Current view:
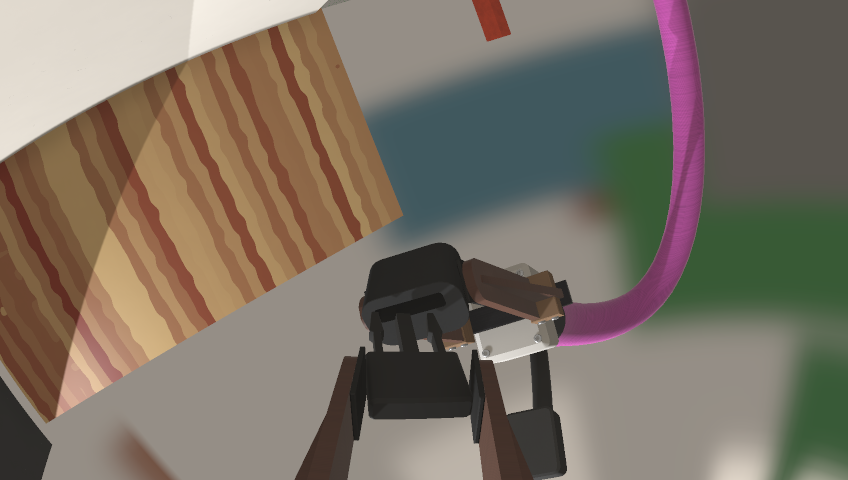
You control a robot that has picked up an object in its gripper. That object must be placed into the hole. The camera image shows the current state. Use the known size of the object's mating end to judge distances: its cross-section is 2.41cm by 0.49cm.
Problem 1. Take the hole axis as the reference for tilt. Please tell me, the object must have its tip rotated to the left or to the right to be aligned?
To the right.

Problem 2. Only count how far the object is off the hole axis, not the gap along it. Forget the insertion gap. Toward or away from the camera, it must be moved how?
Toward the camera

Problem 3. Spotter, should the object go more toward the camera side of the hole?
Yes

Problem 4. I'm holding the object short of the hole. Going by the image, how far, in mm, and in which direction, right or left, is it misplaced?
2.4 mm, left

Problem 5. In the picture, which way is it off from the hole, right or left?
left

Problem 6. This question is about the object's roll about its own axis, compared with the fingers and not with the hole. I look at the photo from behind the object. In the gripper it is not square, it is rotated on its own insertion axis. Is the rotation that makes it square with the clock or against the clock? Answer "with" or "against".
against

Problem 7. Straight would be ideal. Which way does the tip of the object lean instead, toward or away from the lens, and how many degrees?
Away from the lens, 9°

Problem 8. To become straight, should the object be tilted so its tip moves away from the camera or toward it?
It should be tilted so its tip moves toward the camera.

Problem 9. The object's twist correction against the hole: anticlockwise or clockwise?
The twist correction is anticlockwise.
